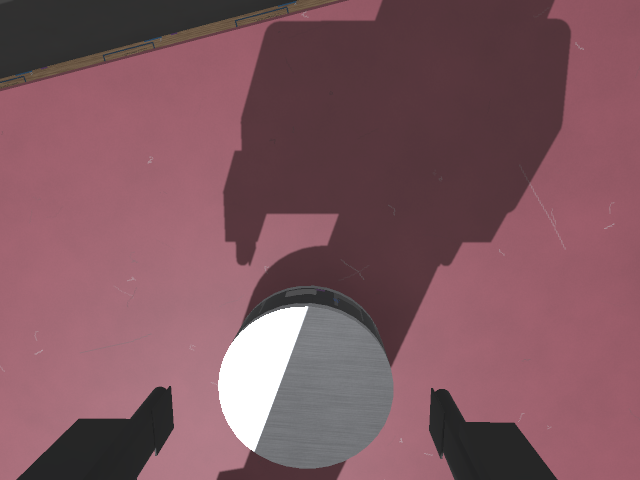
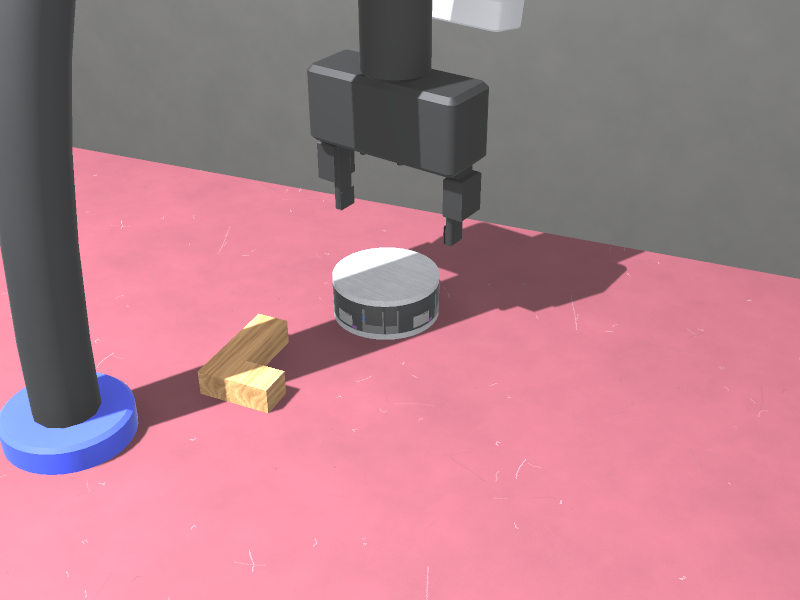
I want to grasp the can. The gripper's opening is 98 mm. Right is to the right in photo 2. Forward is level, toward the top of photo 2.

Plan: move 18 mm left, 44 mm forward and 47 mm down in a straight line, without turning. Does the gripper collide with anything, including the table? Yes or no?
Yes
